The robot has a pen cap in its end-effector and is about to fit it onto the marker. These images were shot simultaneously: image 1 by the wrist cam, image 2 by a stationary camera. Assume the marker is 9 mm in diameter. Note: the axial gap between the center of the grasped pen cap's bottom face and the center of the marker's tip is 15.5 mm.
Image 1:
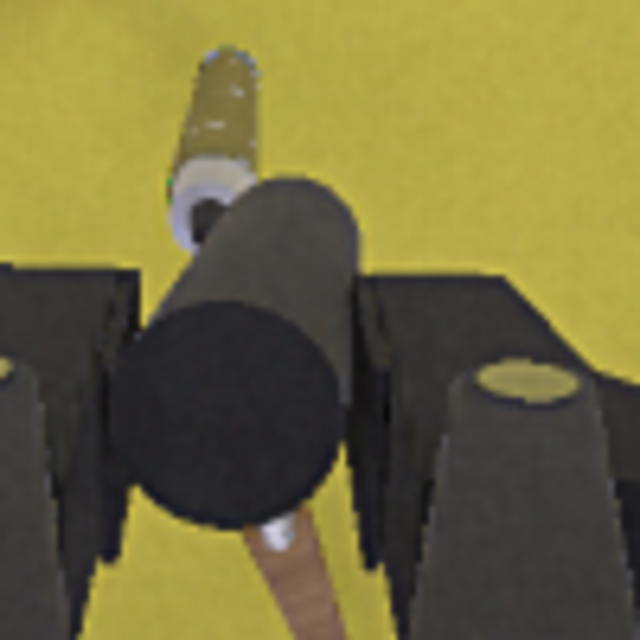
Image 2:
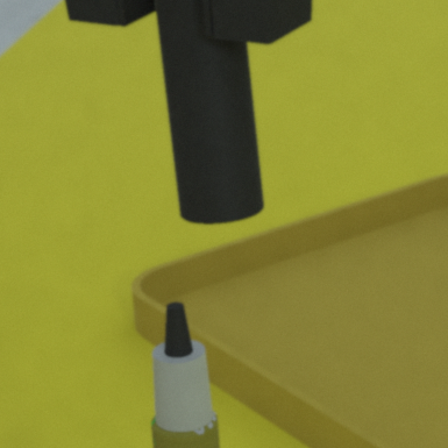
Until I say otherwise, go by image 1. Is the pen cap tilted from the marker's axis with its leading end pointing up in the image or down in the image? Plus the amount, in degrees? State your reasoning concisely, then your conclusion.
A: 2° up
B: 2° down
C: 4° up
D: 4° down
Leading end at [289, 247]
30 mm back along its center line: [257, 331]
If it were straight, that would be at [300, 363]
The difference has a component of 30.5 px up in the image
At about 14.43 px/mm, that's 30.5 / 14.43 = 2.1 mm
Its rear end leans asin(2.1 / 30) = 4° that way, so its leading end points down in the image
Answer: D
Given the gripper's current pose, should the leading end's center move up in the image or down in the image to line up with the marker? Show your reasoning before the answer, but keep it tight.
Leading end at [289, 247], marker at [206, 238]
Gap along the axis ≈ 15.5 mm
Pushed straight on, it lands at [285, 206]
Its miss has a component of 31.6 px up in the image
Scale that way ≈ 9.95 px/mm
Offset = 31.6 / 9.95 = 3.2 mm
Answer: Down
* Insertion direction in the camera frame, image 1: [0.00, -0.26, 0.97]
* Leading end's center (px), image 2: [222, 212]
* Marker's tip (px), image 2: [175, 305]
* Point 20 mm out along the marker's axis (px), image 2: [165, 184]
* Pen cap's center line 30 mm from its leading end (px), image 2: [200, 13]
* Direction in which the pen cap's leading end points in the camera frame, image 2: [0.09, 0.96, 0.27]
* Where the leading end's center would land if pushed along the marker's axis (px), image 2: [228, 306]
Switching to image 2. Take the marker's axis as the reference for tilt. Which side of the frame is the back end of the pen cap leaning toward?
Left
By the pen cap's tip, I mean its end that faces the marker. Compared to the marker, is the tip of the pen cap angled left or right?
Right.
